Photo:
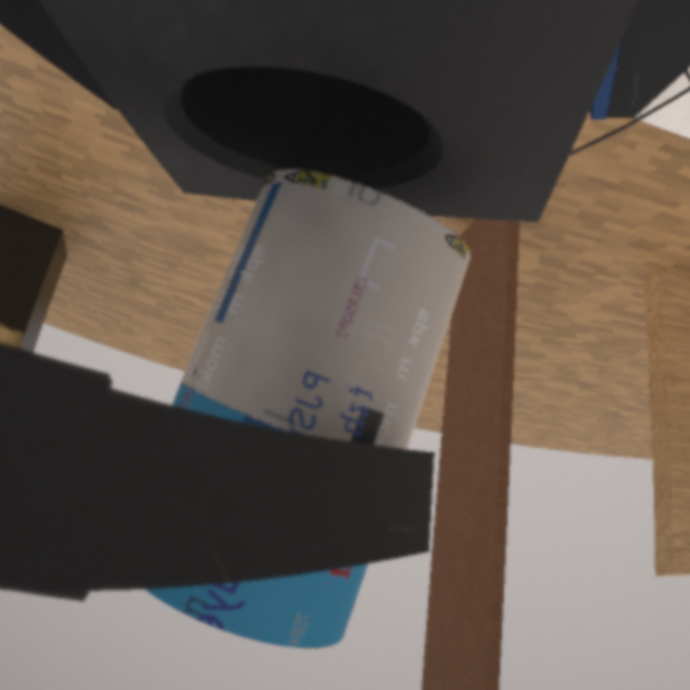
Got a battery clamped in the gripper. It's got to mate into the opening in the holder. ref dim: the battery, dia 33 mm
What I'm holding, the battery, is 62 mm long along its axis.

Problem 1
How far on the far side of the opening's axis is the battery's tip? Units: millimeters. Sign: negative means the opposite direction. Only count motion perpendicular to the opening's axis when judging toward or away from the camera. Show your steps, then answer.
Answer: Tip at (367, 220), opening at (301, 138)
Gap along the axis ≈ 4.6 mm
Pushed straight in, it lands at (370, 192)
Its miss has a component of 43.1 px further from the camera
Scale that way ≈ 2.54 px/mm
Offset = 43.1 / 2.54 = 17.0 mm
Final answer: 17.0
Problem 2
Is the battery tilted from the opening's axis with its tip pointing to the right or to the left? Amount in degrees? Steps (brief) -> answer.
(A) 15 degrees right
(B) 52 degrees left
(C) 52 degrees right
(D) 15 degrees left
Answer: Tip at (367, 220)
50 mm back along its center line: (252, 531)
If it were straight, that would be at (343, 554)
The difference has a component of 92.0 px to the left
At about 7.27 px/mm, that's 92.0 / 7.27 = 12.7 mm
Its tail end leans asin(12.7 / 50) = 15° that way, so its tip points to the right
Final answer: A
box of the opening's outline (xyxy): [178, 75, 427, 185]
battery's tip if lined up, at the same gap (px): (296, 171)
